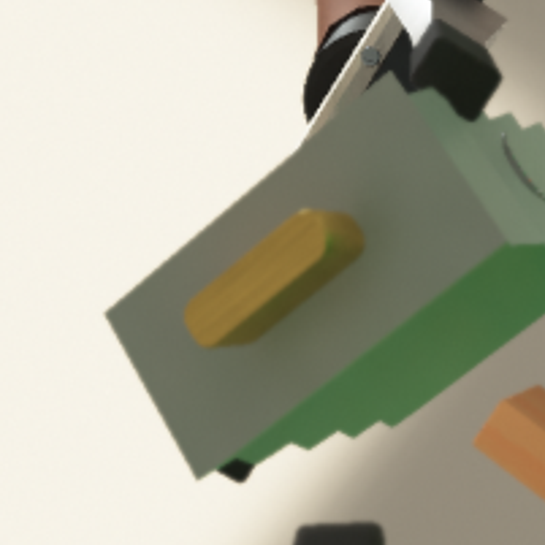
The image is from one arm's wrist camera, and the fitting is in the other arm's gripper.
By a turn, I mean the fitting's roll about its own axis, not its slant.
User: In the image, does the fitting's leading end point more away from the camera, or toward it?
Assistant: toward

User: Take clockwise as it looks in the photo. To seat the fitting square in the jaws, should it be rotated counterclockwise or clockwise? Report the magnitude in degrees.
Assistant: 19° counterclockwise

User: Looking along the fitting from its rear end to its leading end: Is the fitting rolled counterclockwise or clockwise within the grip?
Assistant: counterclockwise

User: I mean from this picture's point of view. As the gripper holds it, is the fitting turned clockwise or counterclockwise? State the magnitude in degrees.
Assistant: 19° clockwise

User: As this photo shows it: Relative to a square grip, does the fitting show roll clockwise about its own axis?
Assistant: yes
